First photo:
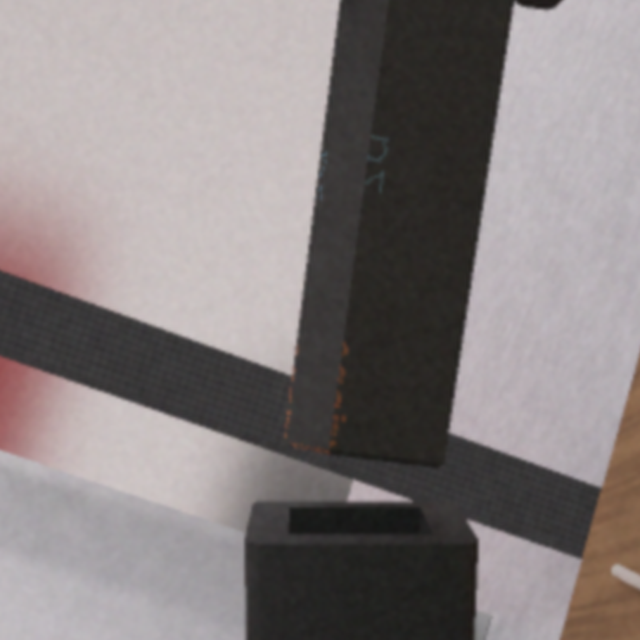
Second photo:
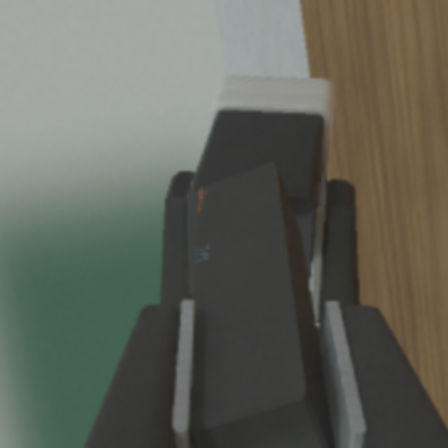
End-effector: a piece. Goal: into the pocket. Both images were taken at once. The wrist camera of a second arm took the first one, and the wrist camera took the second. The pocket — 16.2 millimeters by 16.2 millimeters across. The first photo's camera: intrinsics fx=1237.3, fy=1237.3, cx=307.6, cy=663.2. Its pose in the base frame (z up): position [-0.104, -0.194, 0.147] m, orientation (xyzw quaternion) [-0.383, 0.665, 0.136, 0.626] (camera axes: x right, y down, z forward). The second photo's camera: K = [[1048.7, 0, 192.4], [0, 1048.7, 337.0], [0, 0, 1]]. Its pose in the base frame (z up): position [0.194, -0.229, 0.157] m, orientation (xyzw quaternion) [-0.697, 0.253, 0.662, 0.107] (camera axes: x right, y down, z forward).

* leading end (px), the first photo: (361, 457)
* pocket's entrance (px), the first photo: (357, 520)
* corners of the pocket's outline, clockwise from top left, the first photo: (289, 507), (420, 507), (433, 534), (287, 534)
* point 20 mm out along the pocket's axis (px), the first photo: (359, 344)
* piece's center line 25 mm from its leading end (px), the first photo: (389, 251)
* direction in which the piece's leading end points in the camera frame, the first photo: [-0.13, 0.97, 0.19]
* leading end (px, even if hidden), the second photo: (250, 208)
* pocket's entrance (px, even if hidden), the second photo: (248, 249)
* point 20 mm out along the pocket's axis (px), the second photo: (236, 302)
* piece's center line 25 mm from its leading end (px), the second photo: (253, 260)
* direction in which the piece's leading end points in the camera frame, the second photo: [0.03, -0.47, 0.88]
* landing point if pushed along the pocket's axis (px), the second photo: (253, 195)
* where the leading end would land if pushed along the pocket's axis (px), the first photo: (360, 501)
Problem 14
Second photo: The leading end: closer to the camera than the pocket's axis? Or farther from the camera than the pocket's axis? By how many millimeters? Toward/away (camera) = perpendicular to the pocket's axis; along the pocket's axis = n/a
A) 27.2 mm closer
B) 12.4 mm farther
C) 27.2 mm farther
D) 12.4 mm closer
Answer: D
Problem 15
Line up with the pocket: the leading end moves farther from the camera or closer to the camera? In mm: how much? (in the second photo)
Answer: 12.4 mm farther
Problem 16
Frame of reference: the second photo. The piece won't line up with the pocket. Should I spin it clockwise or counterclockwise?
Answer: Spin it 21° clockwise.
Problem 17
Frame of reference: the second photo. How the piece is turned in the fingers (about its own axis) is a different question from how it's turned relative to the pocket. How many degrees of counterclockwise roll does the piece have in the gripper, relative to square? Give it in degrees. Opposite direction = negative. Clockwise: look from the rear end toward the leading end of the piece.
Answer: 21
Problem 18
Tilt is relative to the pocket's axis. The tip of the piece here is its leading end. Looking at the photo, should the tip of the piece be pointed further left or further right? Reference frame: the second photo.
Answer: It should be pointed further right.
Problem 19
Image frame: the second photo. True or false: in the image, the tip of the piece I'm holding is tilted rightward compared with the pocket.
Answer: False
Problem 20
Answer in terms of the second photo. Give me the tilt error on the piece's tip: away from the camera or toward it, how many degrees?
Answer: Away from the camera, 8°
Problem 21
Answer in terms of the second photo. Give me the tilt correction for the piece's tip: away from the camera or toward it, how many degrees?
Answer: Toward the camera, 8°
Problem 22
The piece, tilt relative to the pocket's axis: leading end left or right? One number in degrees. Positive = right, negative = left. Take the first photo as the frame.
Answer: -7
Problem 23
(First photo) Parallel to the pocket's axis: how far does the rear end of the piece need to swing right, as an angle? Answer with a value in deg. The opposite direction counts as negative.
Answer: -7
